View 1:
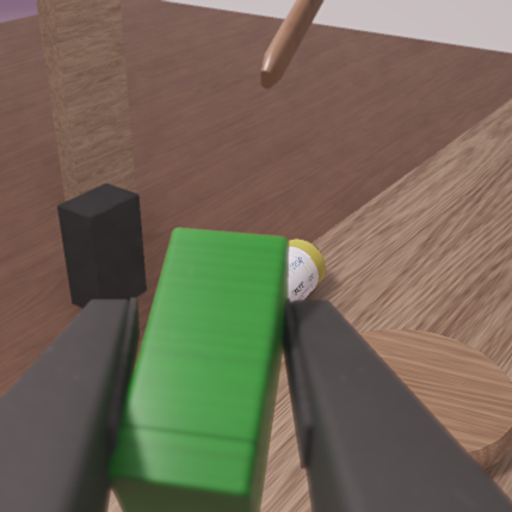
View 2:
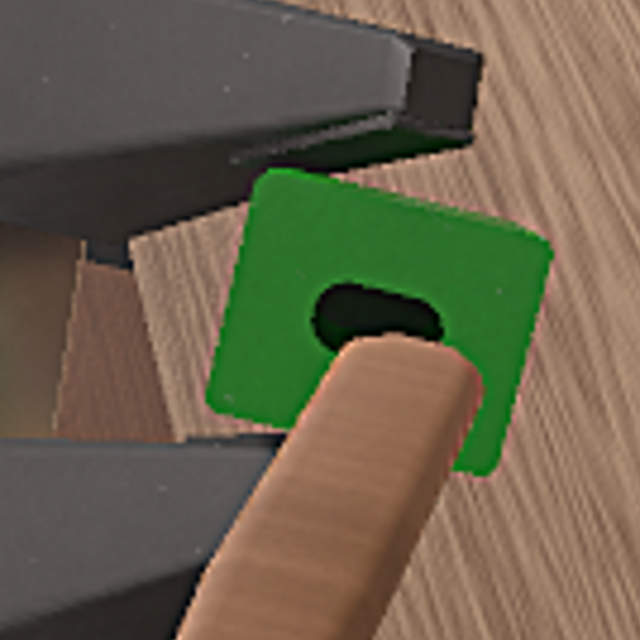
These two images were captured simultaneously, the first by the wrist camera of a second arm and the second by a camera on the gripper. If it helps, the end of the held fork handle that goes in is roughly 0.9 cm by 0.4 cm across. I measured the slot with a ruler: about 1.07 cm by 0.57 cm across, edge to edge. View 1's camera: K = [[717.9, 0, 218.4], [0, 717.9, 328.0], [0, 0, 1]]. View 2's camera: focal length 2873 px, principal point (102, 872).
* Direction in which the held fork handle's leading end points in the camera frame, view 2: [0.26, -0.45, 0.85]
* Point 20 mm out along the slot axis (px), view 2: (379, 343)
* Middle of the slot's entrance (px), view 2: (377, 325)
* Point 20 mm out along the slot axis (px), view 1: (249, 197)
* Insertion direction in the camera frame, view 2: [0.08, -0.24, 0.97]
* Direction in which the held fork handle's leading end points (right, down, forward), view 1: [-0.41, 0.82, -0.39]
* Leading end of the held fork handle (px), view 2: (420, 359)
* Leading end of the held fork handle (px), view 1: (265, 79)
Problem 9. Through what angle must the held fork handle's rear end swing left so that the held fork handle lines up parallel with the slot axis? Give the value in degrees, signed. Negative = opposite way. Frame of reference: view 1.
14
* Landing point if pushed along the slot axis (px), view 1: (222, 283)
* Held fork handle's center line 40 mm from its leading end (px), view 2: (285, 612)
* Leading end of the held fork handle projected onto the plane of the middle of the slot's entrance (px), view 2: (404, 305)
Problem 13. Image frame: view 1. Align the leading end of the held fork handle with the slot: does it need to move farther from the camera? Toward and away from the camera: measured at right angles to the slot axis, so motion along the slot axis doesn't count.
No
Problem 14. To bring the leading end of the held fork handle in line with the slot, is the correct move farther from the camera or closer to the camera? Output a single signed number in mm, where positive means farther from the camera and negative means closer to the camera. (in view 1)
-2.0
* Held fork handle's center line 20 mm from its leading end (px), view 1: (299, 20)
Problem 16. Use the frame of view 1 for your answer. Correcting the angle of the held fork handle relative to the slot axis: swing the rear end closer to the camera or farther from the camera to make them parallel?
Farther
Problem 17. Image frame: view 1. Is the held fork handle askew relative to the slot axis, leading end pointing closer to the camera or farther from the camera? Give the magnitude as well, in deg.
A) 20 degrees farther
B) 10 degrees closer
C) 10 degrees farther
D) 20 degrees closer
C
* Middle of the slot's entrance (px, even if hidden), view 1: (233, 279)
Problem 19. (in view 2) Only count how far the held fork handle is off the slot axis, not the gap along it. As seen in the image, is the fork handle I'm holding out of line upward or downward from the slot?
upward
